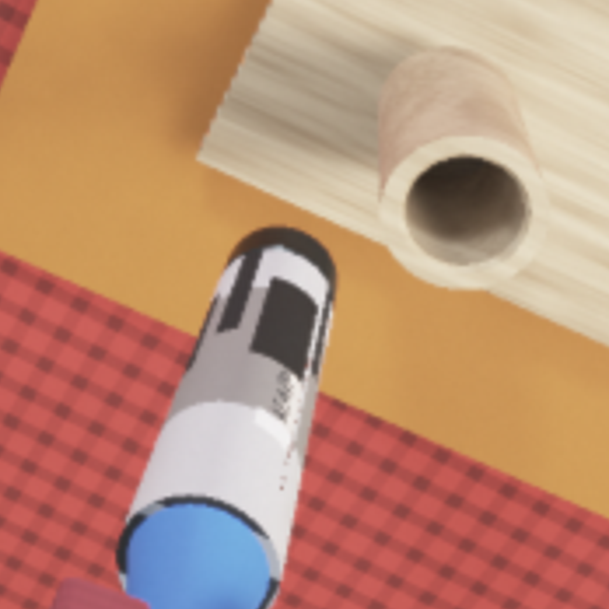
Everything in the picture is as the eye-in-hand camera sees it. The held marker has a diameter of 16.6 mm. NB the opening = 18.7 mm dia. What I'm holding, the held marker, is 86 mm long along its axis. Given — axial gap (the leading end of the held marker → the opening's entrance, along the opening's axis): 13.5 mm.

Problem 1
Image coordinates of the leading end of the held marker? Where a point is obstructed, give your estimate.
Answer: (282, 275)

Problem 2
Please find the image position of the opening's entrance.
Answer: (464, 214)

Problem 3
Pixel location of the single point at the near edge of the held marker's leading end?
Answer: (280, 229)

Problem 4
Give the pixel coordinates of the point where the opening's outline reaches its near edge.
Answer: (464, 158)

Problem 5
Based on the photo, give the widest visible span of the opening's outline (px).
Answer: 121 px

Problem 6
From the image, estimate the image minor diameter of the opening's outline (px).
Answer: 109 px

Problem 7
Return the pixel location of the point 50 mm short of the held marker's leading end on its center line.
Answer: (218, 494)

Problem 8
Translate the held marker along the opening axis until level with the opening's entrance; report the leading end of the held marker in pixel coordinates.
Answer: (287, 232)

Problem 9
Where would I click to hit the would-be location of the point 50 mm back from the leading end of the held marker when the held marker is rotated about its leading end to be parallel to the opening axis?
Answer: (252, 507)

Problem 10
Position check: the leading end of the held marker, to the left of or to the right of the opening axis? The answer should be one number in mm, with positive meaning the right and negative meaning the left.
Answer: -27.5

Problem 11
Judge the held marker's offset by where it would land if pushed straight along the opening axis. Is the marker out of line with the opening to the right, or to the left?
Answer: left

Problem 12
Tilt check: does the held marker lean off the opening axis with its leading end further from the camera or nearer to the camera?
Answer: further

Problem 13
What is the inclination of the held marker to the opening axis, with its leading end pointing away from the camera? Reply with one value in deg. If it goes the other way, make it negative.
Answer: 1.7

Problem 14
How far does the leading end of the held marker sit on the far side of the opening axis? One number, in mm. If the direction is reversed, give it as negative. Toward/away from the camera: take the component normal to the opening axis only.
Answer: 2.9

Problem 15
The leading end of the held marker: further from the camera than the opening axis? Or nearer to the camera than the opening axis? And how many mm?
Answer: further, 2.9 mm
